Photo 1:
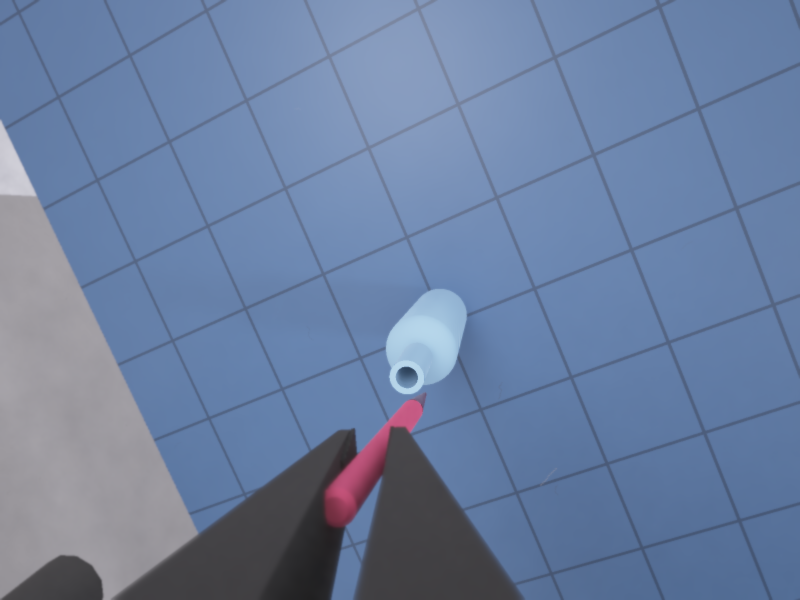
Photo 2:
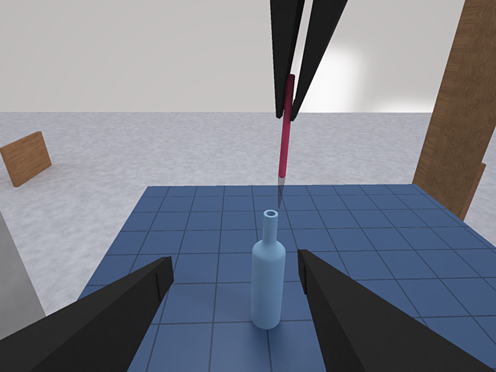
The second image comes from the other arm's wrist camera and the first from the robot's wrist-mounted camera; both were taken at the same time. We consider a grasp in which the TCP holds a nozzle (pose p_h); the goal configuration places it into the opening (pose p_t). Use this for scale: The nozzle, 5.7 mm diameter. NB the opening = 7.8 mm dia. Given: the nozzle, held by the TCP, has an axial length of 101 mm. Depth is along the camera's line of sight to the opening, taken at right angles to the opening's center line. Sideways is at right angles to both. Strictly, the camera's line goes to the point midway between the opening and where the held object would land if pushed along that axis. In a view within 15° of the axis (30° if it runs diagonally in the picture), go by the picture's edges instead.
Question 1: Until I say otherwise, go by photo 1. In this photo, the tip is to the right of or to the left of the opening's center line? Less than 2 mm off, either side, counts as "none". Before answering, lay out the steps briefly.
Tip at [424, 393], opening at [406, 377]
Gap along the axis ≈ 8.0 mm
Pushed straight in, it lands at [427, 386]
Its miss has a component of 22.9 px right
Scale that way ≈ 2.94 px/mm
Offset = 22.9 / 2.94 = 7.8 mm
=> Right
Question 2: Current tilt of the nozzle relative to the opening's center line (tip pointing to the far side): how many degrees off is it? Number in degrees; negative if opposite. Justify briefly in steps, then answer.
Tip at [424, 393]
50 mm back along its center line: [397, 429]
If it were straight, that would be at [399, 459]
The difference has a component of 25.7 px to the near side
At about 3.92 px/mm, that's 25.7 / 3.92 = 6.6 mm
Its back end leans asin(6.6 / 50) = 8° that way, so its tip points to the far side
=> 8
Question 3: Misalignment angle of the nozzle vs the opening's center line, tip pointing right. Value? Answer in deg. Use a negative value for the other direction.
4
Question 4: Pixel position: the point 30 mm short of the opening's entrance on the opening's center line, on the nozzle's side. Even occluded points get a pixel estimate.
[391, 406]
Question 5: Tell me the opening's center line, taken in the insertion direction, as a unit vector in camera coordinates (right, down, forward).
[0.16, -0.15, 0.98]
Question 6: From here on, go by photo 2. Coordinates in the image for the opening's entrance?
[270, 213]
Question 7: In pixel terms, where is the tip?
[278, 208]
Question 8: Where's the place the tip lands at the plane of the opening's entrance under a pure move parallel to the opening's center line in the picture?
[278, 217]
